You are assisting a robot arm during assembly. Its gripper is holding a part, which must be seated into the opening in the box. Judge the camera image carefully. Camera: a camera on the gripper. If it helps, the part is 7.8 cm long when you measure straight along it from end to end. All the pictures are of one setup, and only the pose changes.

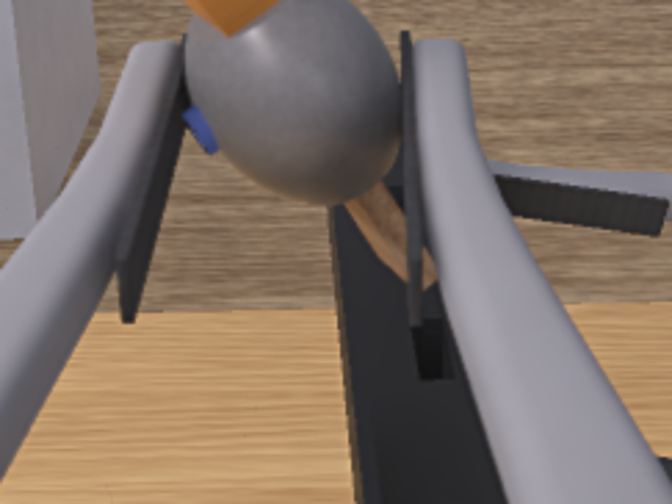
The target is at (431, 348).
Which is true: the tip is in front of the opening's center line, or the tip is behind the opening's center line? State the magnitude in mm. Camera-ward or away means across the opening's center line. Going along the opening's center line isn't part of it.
in front, 2 mm
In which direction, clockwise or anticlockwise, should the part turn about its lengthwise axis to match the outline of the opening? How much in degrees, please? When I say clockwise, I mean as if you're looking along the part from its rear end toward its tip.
clockwise, 22°
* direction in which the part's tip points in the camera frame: [0.50, 0.81, 0.31]

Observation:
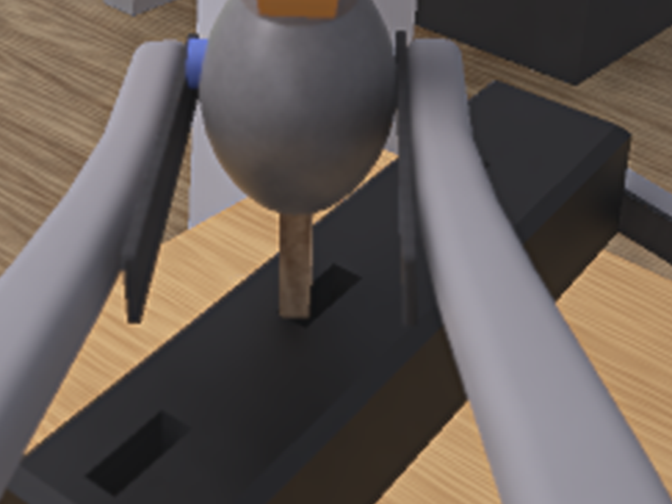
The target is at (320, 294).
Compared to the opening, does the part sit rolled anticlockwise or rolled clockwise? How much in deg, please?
anticlockwise, 33°
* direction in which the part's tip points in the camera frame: [0.00, 0.92, 0.39]

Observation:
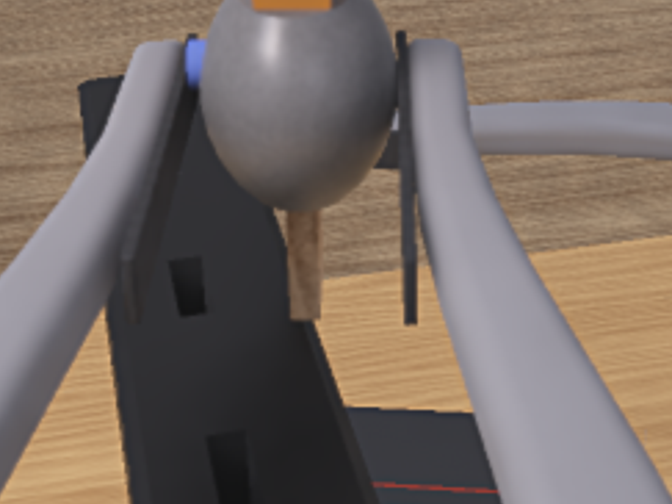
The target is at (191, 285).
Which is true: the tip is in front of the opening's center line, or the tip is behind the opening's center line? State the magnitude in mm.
in front, 3 mm
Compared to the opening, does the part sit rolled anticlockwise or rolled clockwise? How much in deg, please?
clockwise, 15°
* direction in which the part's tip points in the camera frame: [0.05, 0.94, 0.34]

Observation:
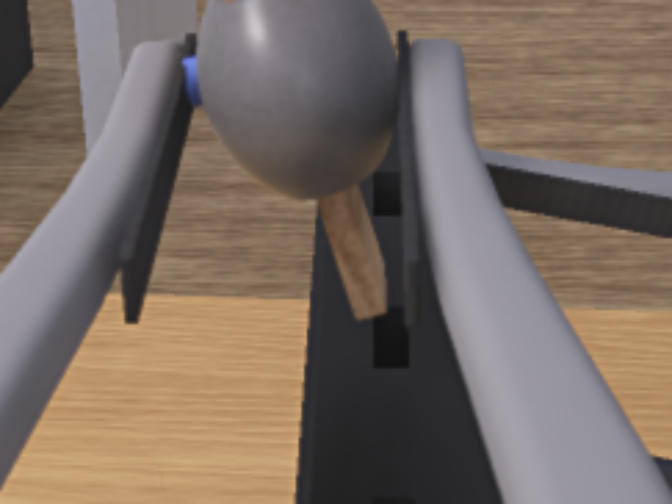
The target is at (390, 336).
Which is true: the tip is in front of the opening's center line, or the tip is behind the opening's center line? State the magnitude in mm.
in front, 3 mm
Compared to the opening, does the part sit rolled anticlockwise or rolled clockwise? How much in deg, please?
anticlockwise, 1°
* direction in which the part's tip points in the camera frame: [0.31, 0.94, 0.18]

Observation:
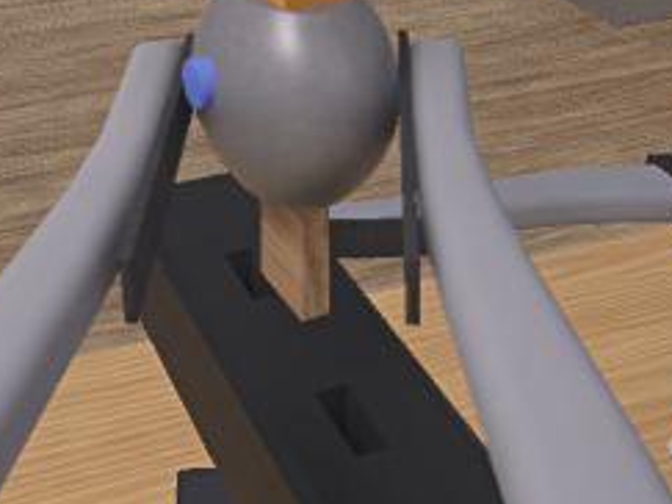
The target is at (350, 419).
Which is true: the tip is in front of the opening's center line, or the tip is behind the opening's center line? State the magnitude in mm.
behind, 5 mm
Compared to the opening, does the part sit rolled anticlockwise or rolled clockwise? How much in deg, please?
anticlockwise, 4°
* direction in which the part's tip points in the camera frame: [0.01, 0.94, 0.33]

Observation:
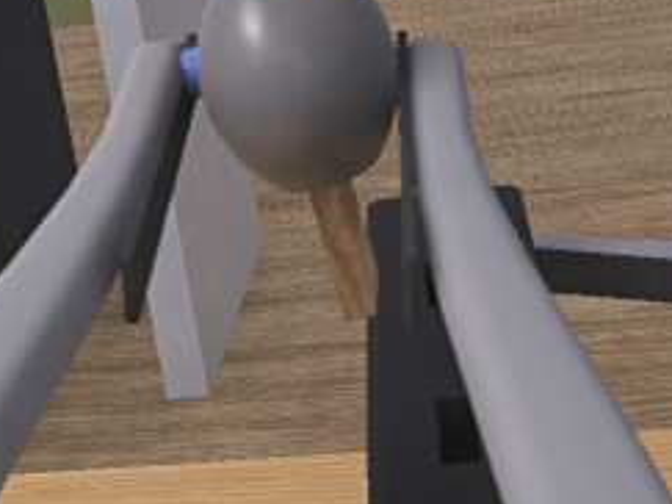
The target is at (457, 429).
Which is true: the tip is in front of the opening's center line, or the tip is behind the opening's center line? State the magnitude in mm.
behind, 6 mm
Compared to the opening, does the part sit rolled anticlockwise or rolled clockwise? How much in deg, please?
clockwise, 1°
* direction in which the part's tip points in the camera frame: [0.27, 0.96, 0.11]

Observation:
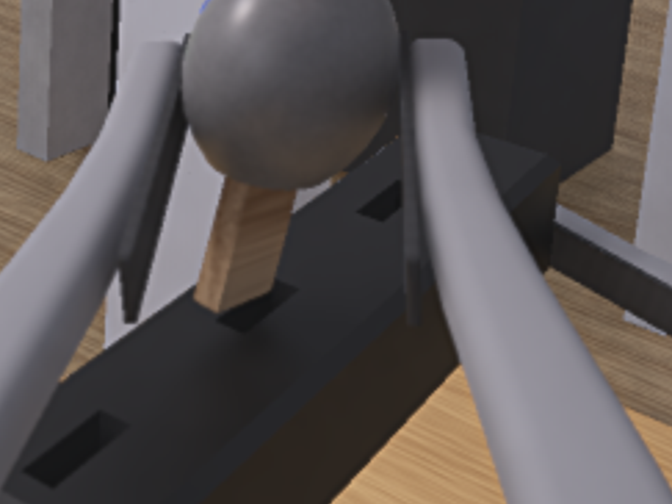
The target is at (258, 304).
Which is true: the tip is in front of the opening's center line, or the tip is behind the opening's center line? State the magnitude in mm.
in front, 4 mm
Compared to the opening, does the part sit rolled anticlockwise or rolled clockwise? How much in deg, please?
clockwise, 1°
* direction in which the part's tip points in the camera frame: [-0.25, 0.96, 0.16]
